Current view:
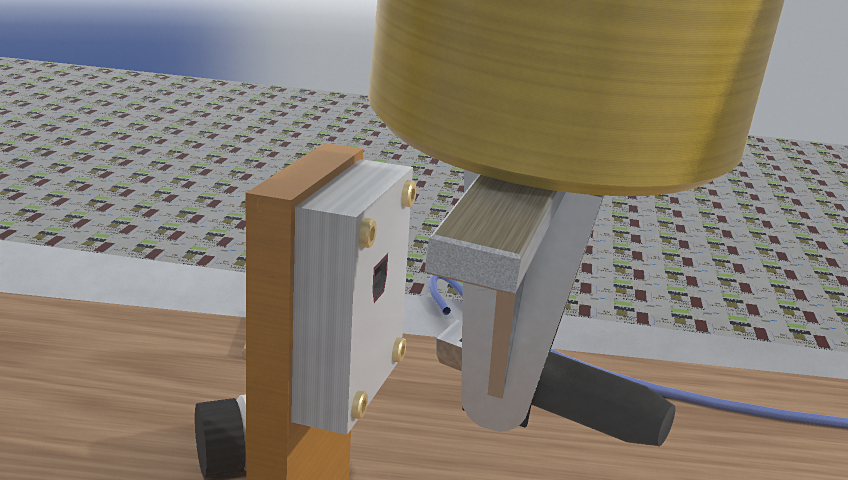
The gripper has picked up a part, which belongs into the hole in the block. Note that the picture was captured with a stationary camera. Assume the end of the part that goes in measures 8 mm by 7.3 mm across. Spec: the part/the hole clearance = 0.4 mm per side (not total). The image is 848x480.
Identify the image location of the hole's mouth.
(379, 278)
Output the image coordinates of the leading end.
(445, 342)
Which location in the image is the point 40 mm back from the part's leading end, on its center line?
(618, 407)
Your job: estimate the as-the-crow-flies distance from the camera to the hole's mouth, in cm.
23.8 cm
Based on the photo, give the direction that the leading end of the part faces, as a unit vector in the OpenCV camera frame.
[-0.83, -0.27, 0.49]
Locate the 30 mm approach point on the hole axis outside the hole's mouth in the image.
(498, 300)
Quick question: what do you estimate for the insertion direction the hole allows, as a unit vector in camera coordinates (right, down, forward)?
[-0.96, -0.16, 0.25]
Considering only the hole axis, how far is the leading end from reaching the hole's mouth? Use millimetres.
24 mm
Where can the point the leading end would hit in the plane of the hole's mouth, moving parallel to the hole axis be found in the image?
(339, 321)
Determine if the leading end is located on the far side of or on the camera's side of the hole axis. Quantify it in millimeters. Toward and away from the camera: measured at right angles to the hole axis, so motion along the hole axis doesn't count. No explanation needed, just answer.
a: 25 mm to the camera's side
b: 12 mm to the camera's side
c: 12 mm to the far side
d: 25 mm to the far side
a
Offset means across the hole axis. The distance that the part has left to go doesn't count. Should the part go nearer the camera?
No
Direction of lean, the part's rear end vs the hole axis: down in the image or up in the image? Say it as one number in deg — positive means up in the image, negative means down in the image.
-8
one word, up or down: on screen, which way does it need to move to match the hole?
up
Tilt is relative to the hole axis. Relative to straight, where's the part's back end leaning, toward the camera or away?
It's leaning toward the camera.
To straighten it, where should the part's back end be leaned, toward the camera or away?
It should be leaned away from the camera.
